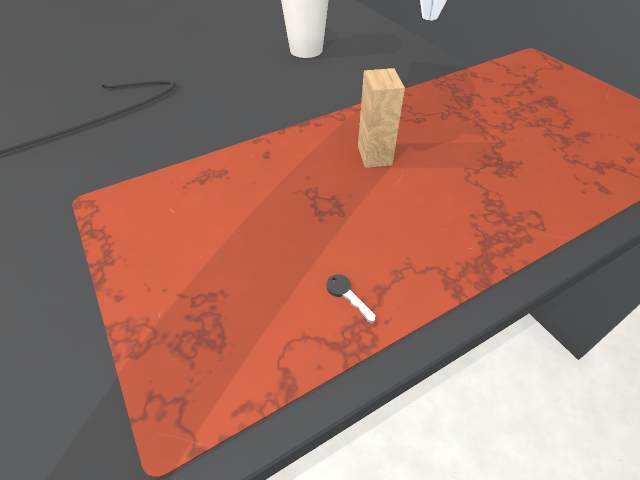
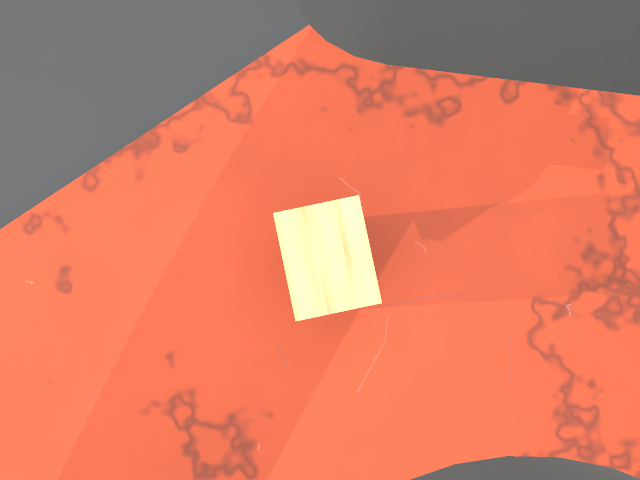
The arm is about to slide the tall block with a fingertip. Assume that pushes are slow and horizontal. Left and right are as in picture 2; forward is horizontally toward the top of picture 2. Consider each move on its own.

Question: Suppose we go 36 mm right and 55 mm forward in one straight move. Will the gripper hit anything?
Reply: No

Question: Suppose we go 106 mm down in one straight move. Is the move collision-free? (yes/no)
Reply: yes
